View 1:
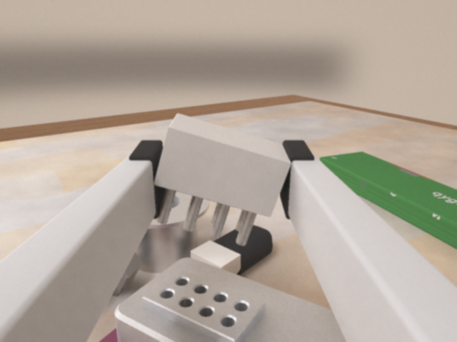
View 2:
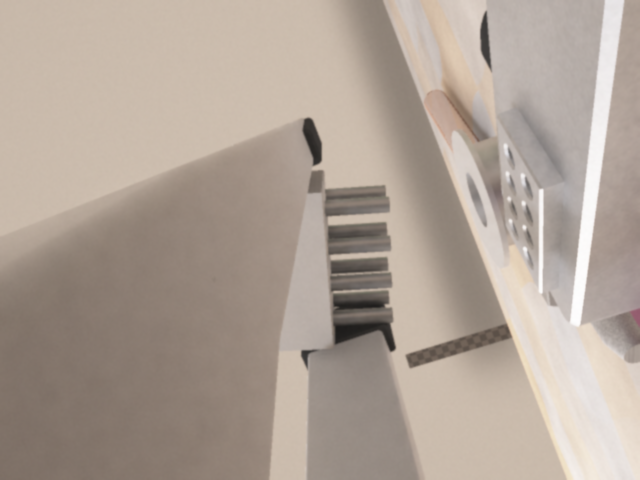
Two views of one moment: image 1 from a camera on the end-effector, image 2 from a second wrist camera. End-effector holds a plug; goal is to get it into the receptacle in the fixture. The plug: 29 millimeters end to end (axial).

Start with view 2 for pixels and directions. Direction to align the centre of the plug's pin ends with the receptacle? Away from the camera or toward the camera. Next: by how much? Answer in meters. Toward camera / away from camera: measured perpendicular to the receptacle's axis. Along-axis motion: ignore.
away, 0.0002 m
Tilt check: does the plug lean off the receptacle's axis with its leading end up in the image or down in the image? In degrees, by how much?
down, 15°
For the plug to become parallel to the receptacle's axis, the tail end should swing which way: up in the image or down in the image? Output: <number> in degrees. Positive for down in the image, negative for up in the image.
15
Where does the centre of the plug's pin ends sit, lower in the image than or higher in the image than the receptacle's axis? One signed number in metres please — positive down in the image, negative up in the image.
-0.0001
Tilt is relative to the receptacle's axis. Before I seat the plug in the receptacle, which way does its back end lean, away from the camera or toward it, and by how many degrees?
Toward the camera, by 7 degrees.
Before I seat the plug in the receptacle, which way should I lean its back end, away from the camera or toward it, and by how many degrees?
Away from the camera, by 7 degrees.
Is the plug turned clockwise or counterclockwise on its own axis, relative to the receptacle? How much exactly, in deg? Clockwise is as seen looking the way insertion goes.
counterclockwise, 32°
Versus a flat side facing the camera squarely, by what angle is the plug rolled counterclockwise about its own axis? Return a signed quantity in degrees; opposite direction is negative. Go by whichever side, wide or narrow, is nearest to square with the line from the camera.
-23
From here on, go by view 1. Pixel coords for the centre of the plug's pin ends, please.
[202, 225]
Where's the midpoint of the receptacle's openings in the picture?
[203, 299]
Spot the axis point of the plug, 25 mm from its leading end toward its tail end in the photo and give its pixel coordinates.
[226, 149]
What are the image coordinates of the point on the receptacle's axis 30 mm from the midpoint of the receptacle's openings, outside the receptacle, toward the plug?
[202, 217]
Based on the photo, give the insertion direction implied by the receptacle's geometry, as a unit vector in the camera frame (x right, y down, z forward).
[-0.01, 0.94, 0.34]
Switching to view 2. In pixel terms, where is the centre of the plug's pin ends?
[389, 254]
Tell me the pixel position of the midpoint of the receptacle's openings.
[519, 210]
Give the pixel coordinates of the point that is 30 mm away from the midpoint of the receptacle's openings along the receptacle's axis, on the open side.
[376, 258]
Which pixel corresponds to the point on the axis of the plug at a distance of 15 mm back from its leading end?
[316, 258]
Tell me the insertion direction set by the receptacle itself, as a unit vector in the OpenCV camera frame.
[0.94, -0.32, -0.14]
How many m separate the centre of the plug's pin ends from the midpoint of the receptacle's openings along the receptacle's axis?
0.0272 m
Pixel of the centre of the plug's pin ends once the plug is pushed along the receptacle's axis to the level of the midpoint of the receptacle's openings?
[519, 210]
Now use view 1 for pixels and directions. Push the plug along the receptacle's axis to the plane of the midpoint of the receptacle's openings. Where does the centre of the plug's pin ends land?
[203, 299]
